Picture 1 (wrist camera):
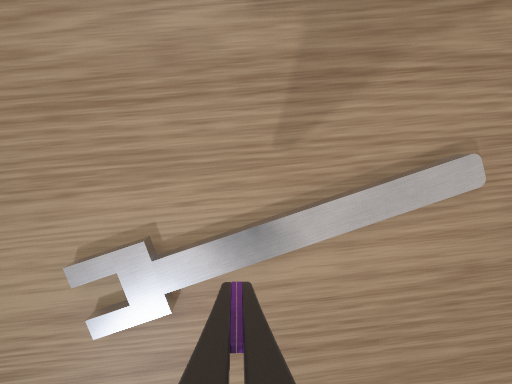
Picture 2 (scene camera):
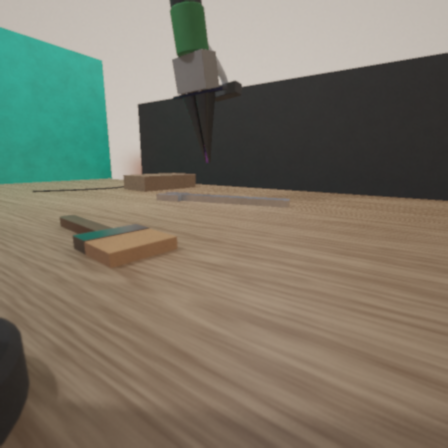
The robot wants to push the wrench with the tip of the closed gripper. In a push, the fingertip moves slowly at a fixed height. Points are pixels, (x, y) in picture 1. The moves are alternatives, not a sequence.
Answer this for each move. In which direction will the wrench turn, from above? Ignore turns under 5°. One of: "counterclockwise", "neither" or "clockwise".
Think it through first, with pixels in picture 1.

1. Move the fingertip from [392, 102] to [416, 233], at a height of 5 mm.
Center of mass: [264, 239]
Looking along the push, its line passes 101 mm left of the center of mass.
Pushing on the left turns it clockwise.
Answer: clockwise

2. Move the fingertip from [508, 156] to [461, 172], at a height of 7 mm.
Center of mass: [264, 239]
The line of the push goes through the center of mass.
That leaves almost no lever to turn it.
Answer: neither
